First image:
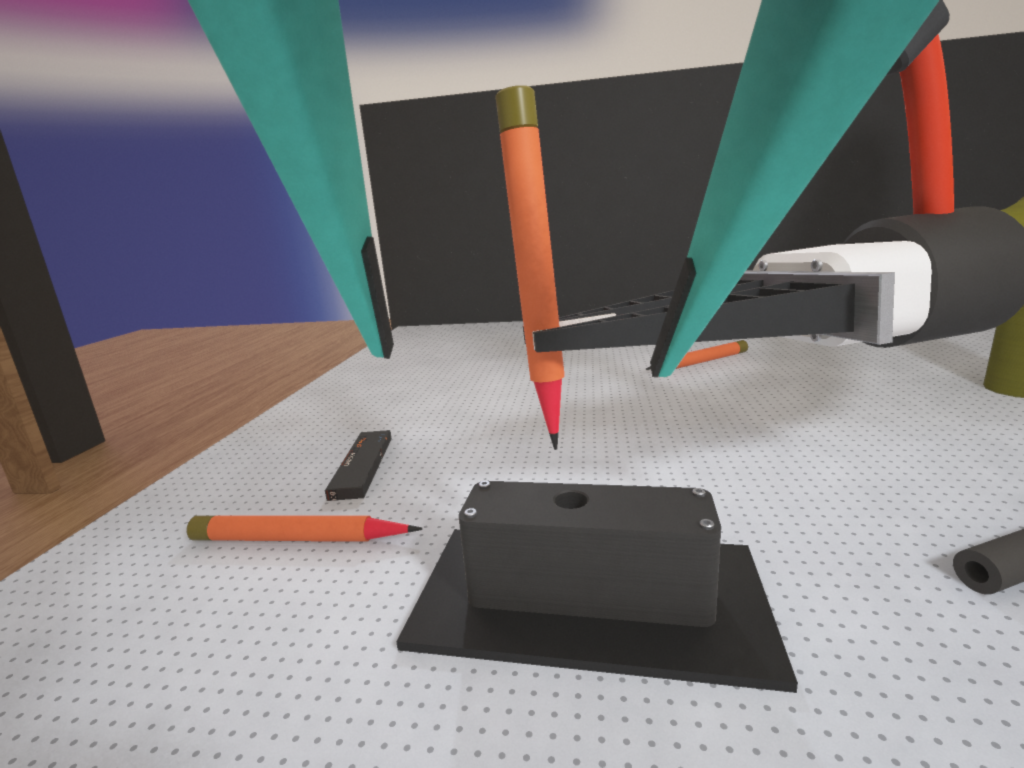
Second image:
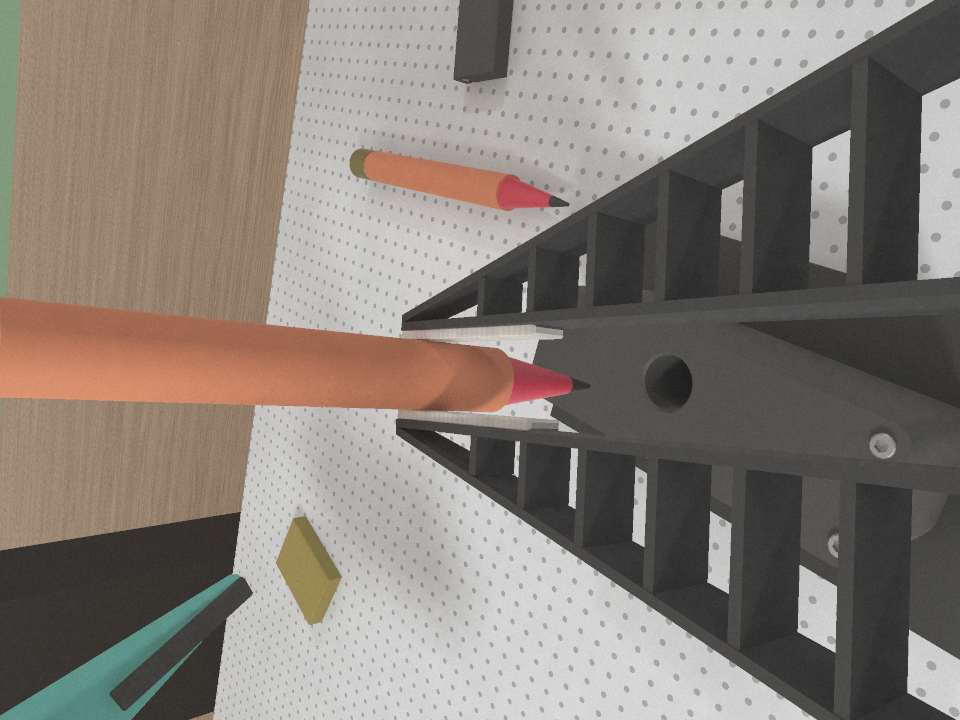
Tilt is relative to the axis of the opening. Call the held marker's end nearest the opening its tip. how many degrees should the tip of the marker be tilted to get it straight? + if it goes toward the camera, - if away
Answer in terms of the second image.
-2.0°
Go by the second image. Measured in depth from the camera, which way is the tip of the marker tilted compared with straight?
Toward the camera
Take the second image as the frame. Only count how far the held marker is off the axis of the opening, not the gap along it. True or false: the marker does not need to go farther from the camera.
True
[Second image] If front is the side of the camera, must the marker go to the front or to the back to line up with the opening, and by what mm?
To the front, 5.8 mm.
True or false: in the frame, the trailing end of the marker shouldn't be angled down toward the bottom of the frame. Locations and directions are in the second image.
False
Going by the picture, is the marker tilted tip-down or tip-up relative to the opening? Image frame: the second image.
tip-down
